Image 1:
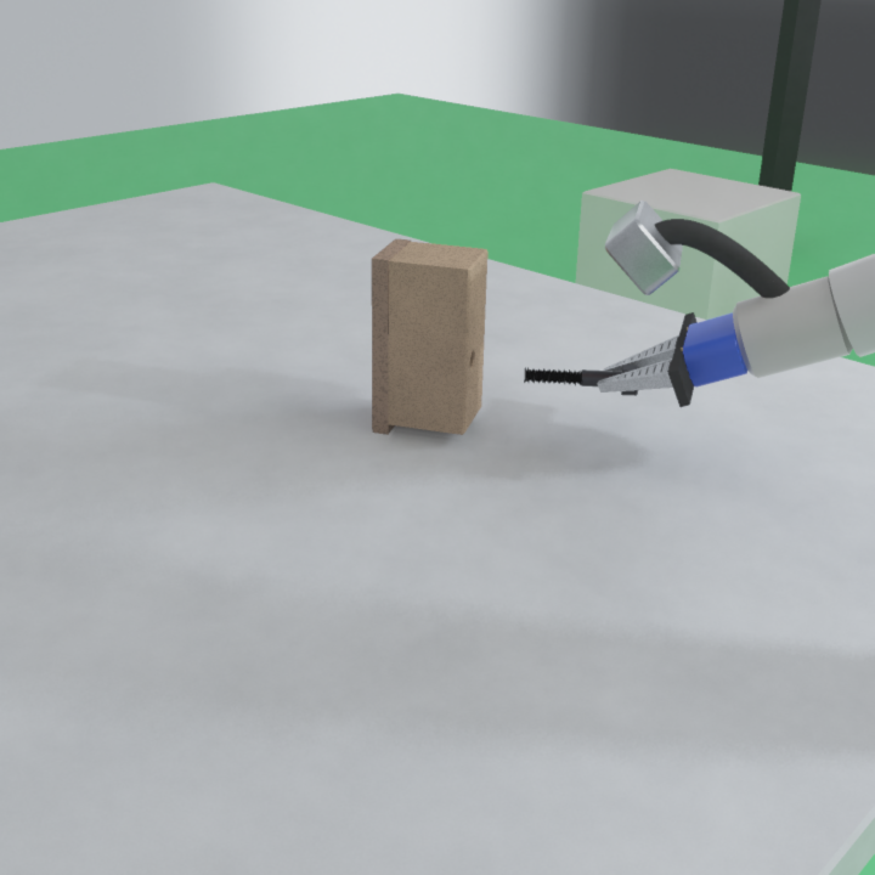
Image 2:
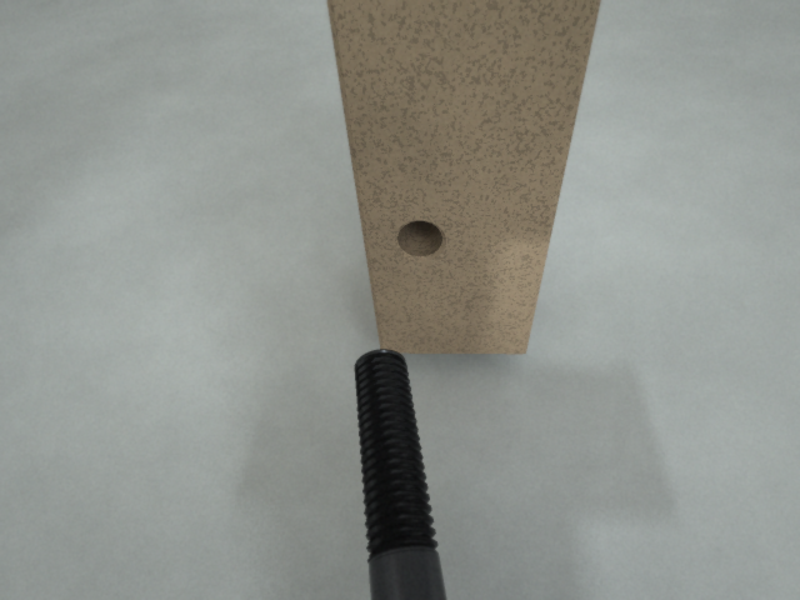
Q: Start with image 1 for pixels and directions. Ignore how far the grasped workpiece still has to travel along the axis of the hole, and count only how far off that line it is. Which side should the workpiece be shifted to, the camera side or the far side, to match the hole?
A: The far side, 5.1 mm.
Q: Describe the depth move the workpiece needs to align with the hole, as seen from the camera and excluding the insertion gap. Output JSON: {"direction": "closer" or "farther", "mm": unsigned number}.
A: {"direction": "farther", "mm": 5.1}
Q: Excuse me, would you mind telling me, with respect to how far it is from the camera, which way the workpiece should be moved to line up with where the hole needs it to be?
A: Farther from the camera
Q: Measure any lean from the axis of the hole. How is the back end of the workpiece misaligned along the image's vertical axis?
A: Tilted up
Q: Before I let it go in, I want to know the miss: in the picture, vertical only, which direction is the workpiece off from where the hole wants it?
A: Down
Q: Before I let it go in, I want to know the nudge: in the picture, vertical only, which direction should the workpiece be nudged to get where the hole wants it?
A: Up
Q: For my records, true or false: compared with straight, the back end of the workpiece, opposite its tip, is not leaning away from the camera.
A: False
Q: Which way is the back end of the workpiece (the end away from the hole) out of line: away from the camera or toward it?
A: Away from the camera
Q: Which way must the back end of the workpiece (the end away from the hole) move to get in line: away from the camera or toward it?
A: Toward it
